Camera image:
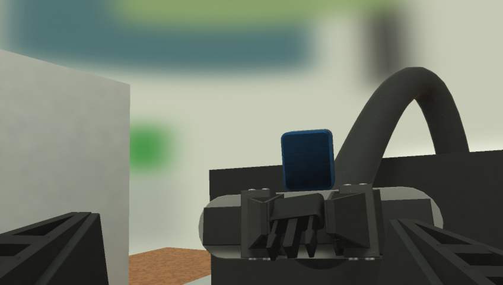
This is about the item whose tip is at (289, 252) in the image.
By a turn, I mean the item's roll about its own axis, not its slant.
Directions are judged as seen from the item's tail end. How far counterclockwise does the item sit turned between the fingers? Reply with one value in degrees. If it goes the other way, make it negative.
-8
